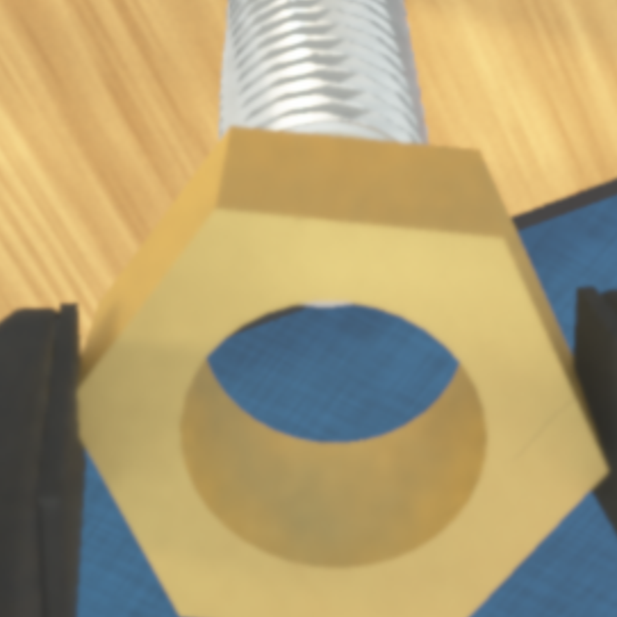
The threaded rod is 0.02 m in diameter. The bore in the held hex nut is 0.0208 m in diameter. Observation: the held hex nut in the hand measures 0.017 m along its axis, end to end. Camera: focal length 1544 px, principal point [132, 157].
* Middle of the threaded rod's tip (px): [326, 221]
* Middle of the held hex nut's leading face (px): [331, 327]
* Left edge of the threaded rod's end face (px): [222, 226]
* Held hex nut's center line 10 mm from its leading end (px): [331, 389]
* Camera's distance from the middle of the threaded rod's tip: 13.6 cm
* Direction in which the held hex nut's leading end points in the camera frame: [0.12, -0.35, 0.93]
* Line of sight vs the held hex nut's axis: 26 degrees
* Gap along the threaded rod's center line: 15.5 mm
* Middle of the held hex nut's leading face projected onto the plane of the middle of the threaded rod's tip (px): [325, 220]
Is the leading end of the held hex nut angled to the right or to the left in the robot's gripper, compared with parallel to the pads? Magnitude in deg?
7 degrees right
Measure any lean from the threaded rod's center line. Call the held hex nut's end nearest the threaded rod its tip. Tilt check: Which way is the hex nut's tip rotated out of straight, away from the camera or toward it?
The tip is rotated 10° away from the camera.
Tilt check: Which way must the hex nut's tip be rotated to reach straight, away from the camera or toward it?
The tip must be rotated 10° toward the camera.
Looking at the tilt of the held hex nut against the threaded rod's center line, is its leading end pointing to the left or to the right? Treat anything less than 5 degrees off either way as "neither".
neither
